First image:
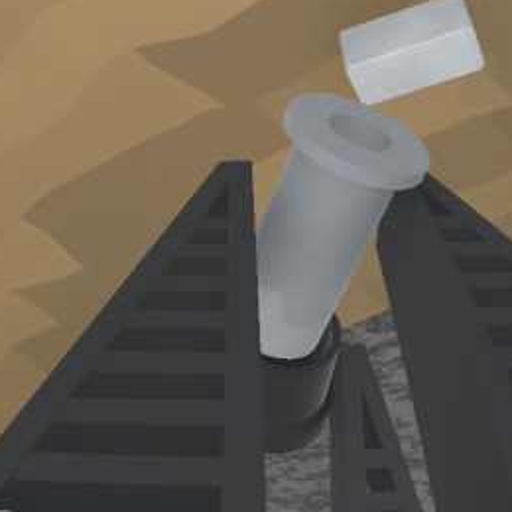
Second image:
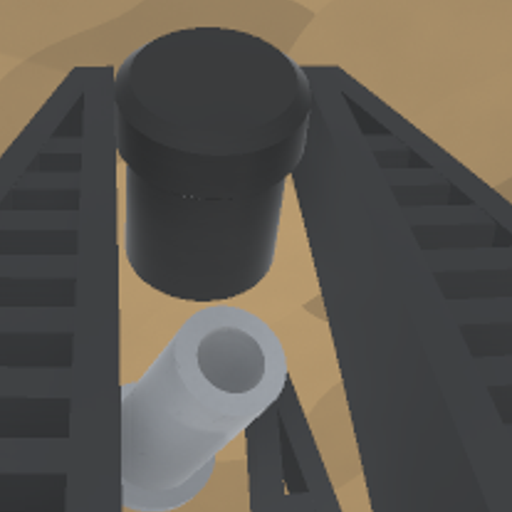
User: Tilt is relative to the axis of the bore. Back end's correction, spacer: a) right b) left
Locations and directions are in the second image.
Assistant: a
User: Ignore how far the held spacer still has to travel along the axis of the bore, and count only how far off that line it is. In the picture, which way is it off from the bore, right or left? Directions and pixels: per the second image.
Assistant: right
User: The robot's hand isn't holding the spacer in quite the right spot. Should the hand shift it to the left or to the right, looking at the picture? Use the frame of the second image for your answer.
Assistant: It should shift it to the left.
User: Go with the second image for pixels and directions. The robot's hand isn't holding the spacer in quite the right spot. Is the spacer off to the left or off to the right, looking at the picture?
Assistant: It's off to the right.
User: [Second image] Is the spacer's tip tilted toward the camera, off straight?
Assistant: Yes.
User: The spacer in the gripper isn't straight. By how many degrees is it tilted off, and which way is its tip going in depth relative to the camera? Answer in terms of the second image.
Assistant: 11°, tip toward the camera
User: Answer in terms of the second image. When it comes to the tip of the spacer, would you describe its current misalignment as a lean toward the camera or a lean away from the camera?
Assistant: Toward
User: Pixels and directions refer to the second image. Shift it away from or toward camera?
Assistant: Away
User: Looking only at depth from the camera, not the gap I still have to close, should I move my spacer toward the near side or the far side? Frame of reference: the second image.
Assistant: Toward the far side.
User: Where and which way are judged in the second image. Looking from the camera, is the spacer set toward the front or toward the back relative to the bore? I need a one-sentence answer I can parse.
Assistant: It is set toward the front.
